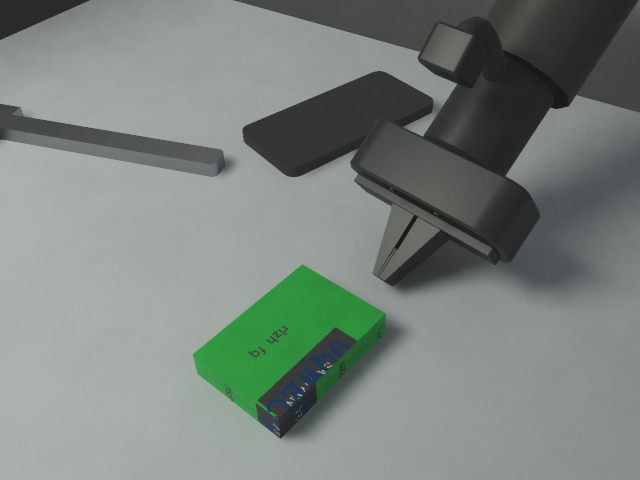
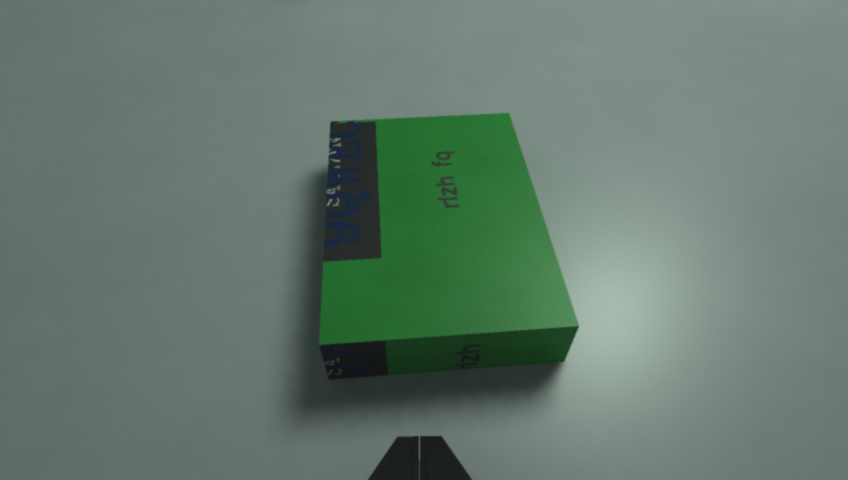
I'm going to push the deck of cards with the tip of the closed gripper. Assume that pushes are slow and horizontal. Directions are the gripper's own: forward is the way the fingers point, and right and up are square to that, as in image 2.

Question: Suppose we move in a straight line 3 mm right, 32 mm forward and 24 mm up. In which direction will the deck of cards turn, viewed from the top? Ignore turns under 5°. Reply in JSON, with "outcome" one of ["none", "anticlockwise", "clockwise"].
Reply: {"outcome": "none"}

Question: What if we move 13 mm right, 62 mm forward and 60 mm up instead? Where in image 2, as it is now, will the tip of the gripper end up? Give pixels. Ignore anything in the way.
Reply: [458, 177]

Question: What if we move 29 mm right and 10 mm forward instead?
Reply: [537, 440]
